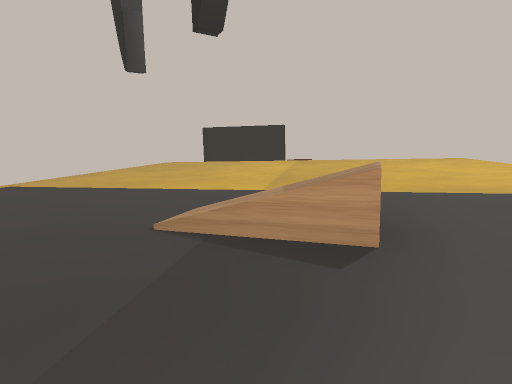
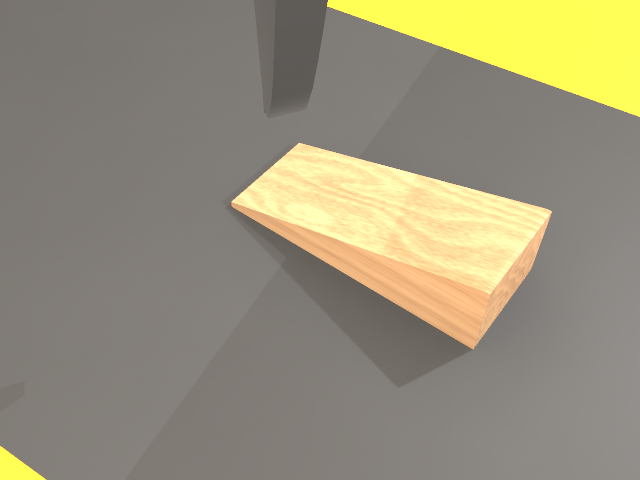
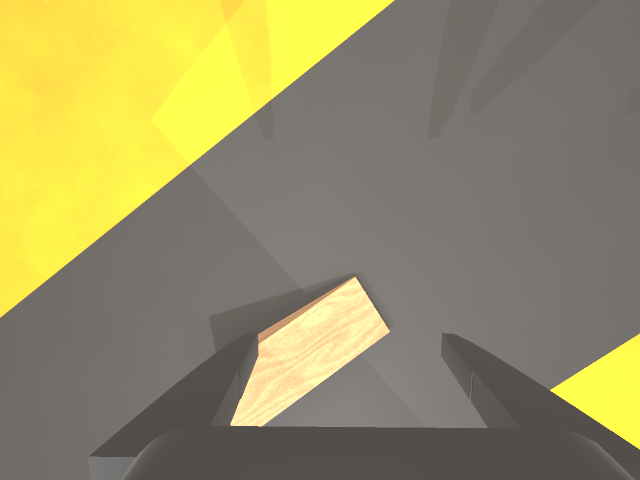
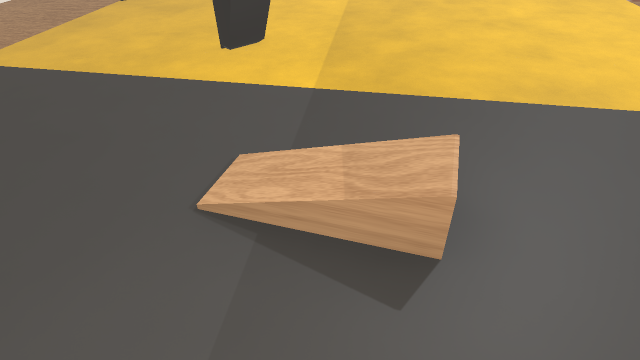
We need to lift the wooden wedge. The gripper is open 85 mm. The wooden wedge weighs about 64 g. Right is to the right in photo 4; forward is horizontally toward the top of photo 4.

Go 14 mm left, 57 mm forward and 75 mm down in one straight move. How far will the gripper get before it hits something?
All the way
